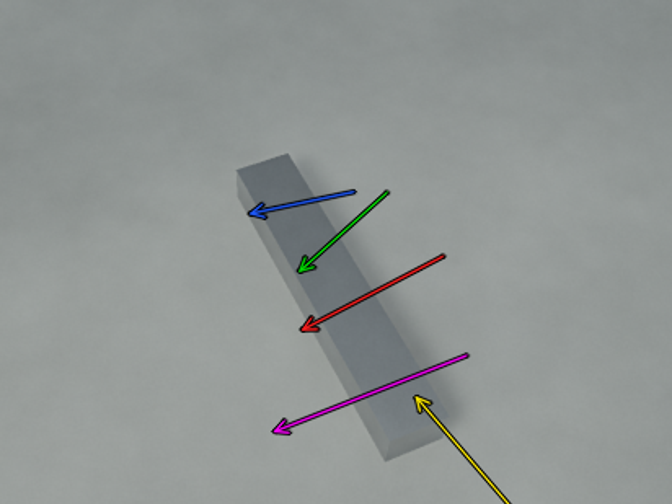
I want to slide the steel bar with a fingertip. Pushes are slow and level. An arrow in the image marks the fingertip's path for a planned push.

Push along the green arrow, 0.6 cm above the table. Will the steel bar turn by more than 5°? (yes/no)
yes
